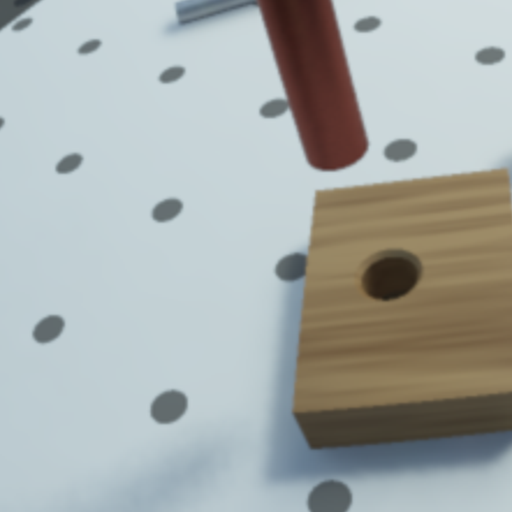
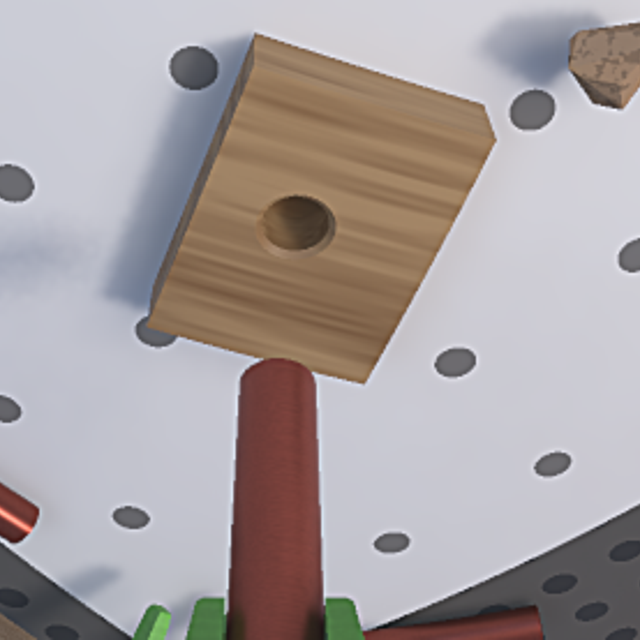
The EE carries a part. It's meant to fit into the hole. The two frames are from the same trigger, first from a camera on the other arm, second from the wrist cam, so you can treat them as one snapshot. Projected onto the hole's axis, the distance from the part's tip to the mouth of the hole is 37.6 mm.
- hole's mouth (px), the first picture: (388,274)
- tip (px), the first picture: (337,149)
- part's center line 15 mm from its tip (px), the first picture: (316,79)
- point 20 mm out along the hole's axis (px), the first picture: (368,204)
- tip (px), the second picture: (277,386)
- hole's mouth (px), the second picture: (295,227)
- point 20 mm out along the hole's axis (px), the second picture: (297,297)
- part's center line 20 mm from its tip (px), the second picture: (276,480)
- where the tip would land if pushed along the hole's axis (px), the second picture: (277,243)
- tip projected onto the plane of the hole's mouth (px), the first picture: (379,291)

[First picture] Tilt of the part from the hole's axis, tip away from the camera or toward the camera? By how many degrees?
toward, 1°

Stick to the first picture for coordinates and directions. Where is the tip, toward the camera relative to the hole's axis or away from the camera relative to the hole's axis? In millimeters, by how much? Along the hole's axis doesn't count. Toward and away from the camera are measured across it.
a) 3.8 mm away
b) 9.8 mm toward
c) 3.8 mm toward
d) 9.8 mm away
c

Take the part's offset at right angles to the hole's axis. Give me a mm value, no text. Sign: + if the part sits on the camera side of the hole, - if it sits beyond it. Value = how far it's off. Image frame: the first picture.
3.8

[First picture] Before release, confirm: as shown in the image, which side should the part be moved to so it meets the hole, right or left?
Right

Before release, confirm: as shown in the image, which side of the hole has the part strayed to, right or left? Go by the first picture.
Left

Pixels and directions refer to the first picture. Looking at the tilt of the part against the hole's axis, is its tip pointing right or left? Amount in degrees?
right, 1°

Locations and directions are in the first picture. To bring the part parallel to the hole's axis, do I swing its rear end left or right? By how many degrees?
right, 1°

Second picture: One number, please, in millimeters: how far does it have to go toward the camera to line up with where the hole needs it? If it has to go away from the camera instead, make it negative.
+3.4 mm

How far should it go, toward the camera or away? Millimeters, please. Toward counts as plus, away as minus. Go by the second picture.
+3.4 mm

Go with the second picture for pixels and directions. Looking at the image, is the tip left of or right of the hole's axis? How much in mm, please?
left, 3.3 mm

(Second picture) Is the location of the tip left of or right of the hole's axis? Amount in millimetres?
left, 3.3 mm
